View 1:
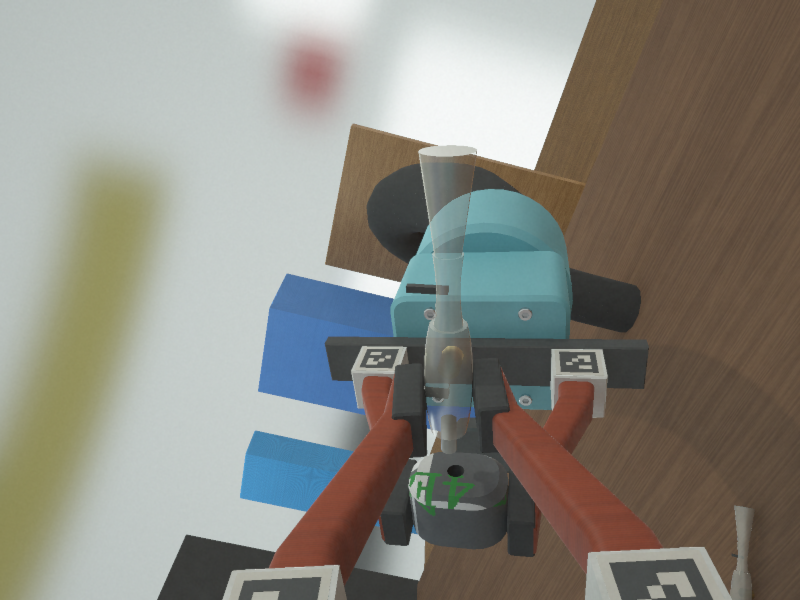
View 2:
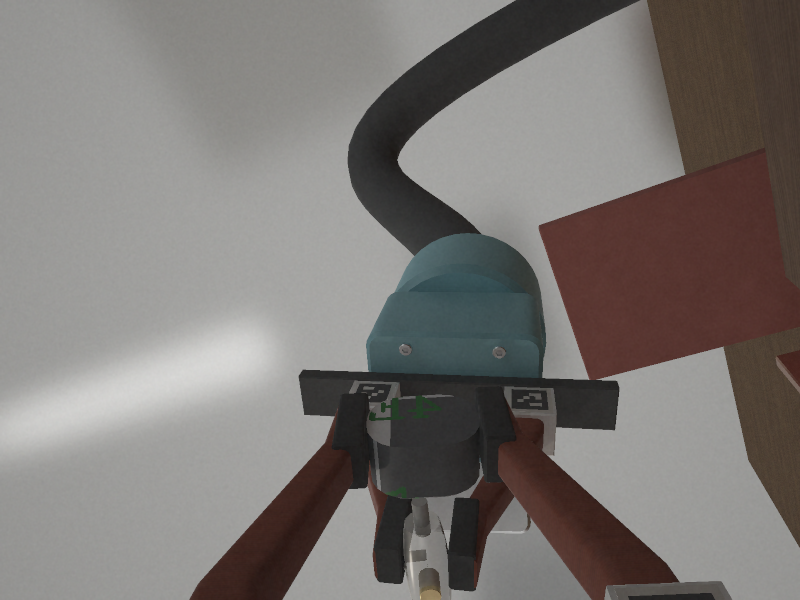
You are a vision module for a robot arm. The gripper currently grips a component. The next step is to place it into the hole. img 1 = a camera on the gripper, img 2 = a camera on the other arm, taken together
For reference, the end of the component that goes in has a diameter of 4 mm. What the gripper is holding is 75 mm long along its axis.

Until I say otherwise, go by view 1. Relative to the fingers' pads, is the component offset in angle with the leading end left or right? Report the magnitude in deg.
Left, 4 degrees

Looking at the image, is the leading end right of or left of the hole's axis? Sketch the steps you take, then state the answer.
Leading end at (448, 449), hole at (455, 470)
Gap along the axis ≈ 7.5 mm
Pushed straight in, it lands at (450, 471)
Its miss has a component of 5.0 px left
Scale that way ≈ 3.81 px/mm
Offset = 5.0 / 3.81 = 1.3 mm
So: Left

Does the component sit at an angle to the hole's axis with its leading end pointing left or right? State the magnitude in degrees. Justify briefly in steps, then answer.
Leading end at (448, 449)
50 mm back along its center line: (448, 268)
If it were straight, that would be at (434, 271)
The difference has a component of 14.4 px right
At about 4.6 px/mm, that's 14.4 / 4.6 = 3.1 mm
Its back end leans asin(3.1 / 50) = 4° that way, so its leading end points left
So: Left, 4 degrees

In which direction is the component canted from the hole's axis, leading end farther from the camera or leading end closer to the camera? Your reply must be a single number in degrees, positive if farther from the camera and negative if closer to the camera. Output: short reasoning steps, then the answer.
If it were straight, the component would be seen about 49° from end-on
It's seen about 50° from end-on
Its back end leans 50 - 49 = 1° farther from the camera, so its leading end points closer to the camera
So: -1

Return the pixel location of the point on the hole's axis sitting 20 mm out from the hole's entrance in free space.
(450, 409)

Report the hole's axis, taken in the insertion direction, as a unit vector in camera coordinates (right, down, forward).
[0.10, 0.88, 0.46]

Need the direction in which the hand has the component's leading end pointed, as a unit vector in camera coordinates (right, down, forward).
[0.04, 0.90, 0.43]

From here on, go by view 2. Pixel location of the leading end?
(419, 501)

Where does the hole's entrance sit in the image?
(423, 477)

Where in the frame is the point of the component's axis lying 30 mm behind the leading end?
(431, 592)

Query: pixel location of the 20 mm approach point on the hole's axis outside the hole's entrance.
(426, 540)

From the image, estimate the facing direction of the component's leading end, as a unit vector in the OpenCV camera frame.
[-0.11, -0.93, -0.36]

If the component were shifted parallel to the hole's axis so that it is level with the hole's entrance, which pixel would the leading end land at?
(417, 476)

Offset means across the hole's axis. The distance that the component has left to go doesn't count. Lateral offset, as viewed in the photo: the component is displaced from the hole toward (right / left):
Left

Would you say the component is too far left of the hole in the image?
Yes

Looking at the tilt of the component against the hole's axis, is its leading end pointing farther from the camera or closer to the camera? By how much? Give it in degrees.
Farther, 2 degrees

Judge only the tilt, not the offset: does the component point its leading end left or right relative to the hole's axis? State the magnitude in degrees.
Left, 3 degrees

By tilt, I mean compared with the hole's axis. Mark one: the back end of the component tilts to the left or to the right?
right
